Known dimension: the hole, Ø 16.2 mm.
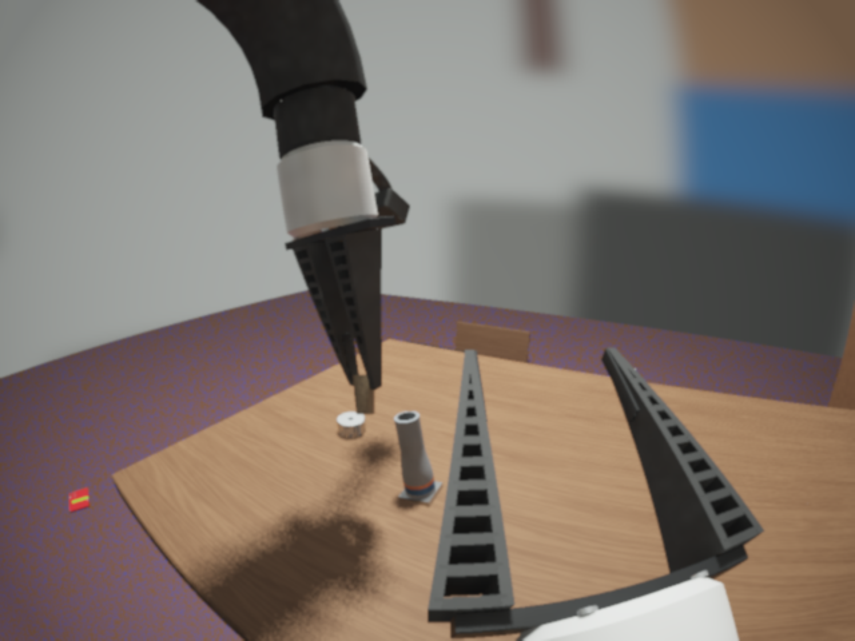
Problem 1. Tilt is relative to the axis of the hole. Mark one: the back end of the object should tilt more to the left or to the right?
left
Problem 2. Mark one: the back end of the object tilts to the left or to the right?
right
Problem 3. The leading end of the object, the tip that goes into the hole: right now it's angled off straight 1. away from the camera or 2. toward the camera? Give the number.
2
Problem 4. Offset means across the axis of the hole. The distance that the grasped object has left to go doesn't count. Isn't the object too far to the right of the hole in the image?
No
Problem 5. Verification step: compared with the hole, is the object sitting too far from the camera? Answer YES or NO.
NO
